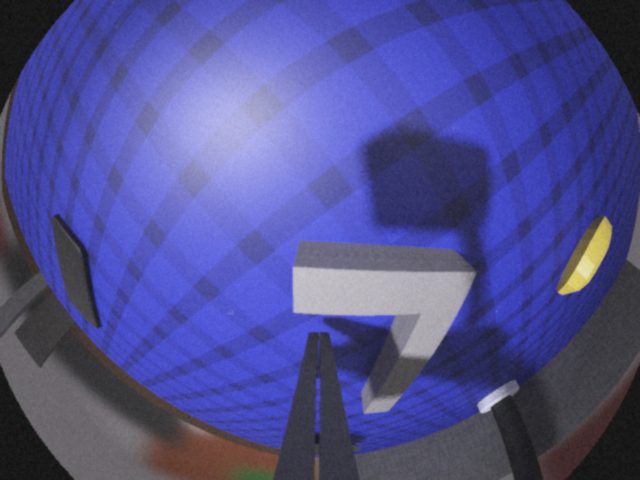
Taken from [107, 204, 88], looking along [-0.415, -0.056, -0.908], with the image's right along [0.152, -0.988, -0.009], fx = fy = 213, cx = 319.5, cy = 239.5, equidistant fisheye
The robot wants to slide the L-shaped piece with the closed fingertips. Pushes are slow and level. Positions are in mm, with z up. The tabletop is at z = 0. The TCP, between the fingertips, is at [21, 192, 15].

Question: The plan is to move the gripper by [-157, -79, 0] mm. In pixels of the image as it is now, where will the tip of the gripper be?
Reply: [368, 420]

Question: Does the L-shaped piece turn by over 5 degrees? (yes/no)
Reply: no

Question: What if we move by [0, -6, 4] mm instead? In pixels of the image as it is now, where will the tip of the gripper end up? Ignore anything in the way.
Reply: [330, 340]
